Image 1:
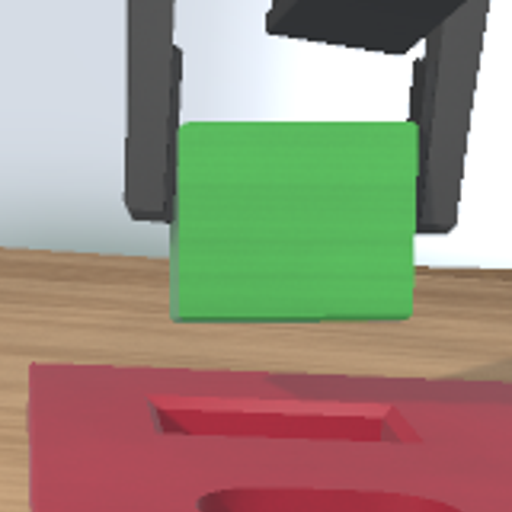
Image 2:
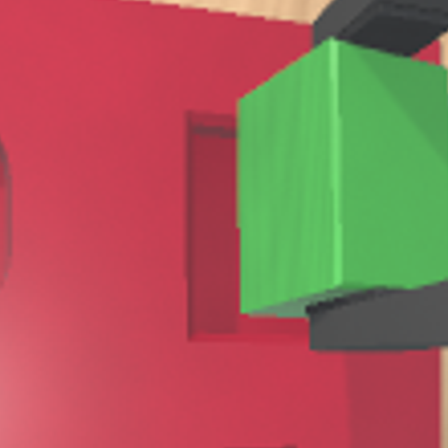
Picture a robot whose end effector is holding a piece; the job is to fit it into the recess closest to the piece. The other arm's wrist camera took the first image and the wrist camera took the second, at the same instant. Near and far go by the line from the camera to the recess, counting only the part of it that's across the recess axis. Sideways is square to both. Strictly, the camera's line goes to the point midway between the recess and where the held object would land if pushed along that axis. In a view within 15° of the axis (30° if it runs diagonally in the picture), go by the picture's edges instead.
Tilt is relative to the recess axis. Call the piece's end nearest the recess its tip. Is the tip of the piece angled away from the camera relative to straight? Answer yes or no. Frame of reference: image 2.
no

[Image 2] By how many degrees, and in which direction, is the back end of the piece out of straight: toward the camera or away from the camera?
10°, away from the camera
